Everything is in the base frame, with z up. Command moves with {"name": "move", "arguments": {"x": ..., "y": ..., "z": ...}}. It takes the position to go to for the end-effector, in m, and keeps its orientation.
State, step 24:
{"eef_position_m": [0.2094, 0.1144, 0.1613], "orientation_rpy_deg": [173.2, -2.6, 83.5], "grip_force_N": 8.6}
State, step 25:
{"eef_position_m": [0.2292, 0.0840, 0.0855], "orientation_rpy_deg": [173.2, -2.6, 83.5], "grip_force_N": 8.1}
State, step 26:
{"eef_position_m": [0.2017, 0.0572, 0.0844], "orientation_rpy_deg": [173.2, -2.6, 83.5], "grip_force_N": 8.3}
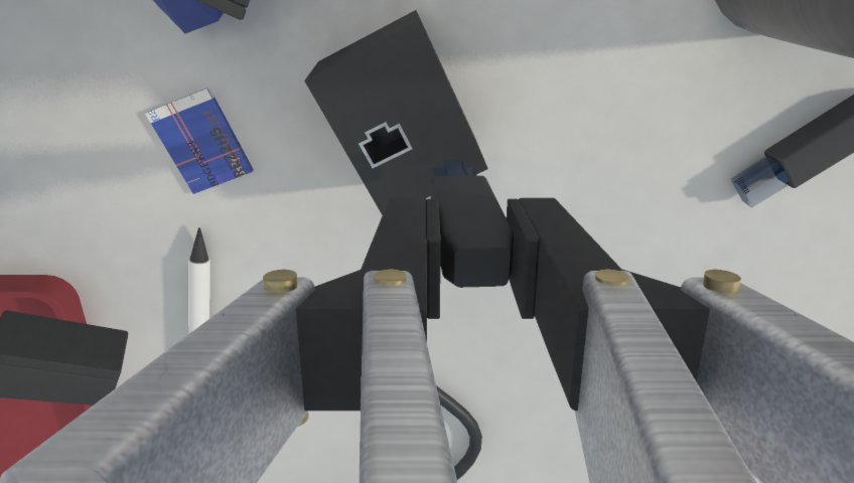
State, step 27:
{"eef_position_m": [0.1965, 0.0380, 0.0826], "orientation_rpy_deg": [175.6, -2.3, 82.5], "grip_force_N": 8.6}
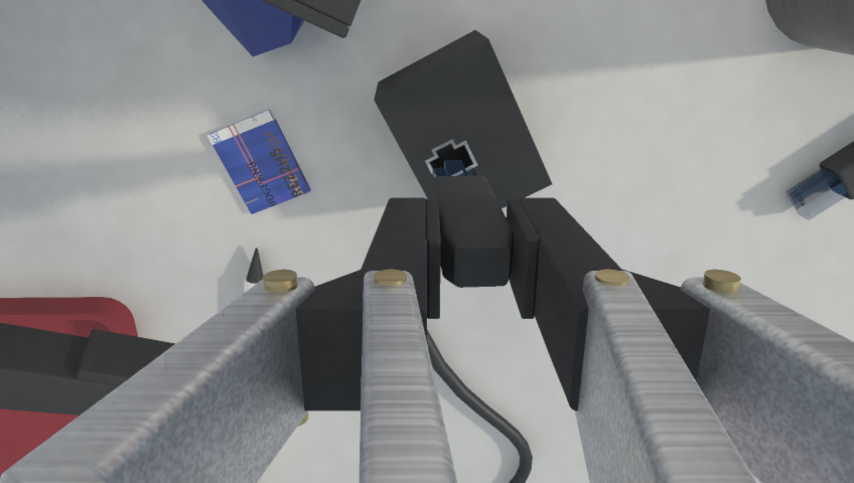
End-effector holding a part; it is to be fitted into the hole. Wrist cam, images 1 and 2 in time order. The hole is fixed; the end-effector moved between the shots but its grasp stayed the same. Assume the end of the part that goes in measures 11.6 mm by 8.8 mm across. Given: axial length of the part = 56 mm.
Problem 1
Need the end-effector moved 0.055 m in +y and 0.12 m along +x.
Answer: {"name": "move", "arguments": {"x": 0.3165, "y": 0.0930, "z": 0.0826}}
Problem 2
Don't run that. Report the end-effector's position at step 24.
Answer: [0.2094, 0.1144, 0.1613]
